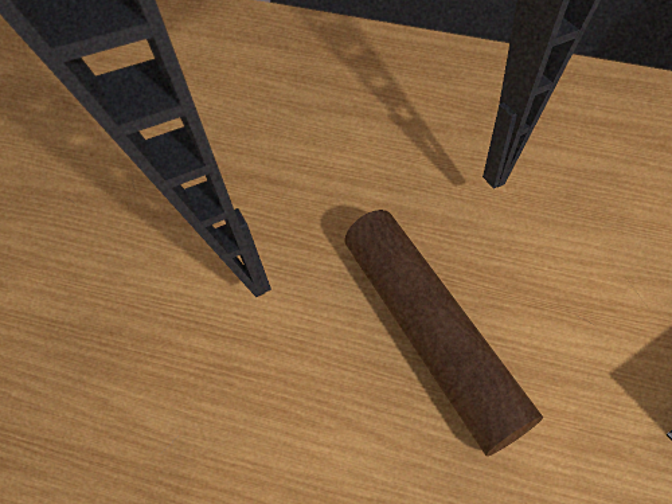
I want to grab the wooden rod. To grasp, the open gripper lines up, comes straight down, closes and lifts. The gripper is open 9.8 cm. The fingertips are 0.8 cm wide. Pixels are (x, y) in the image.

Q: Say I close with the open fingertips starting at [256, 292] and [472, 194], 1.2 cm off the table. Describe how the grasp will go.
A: It's held firmly, and lifts cleanly.
